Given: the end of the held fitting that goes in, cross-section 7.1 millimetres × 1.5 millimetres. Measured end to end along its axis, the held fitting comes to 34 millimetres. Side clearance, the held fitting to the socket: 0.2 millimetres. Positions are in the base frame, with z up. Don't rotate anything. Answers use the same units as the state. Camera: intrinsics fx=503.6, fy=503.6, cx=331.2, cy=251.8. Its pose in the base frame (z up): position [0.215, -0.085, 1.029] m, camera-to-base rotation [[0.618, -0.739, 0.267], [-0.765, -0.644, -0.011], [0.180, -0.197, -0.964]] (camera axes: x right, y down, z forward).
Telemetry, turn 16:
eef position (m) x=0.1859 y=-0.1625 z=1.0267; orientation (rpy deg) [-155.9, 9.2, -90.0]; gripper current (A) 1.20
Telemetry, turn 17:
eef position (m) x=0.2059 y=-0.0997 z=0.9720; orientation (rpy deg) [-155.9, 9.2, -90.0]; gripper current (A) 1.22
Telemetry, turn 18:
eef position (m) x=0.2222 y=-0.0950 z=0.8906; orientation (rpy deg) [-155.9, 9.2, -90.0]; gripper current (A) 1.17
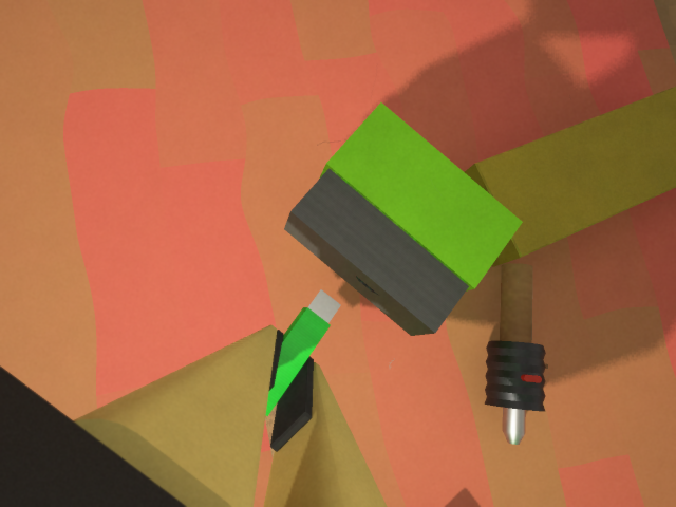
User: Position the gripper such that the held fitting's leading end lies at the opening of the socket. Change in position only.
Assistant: x=0.0096 y=-0.0059 z=-0.0027

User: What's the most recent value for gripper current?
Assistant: 1.17 A

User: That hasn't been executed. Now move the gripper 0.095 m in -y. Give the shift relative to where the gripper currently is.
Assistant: x=0.0000 y=-0.0950 z=0.0000
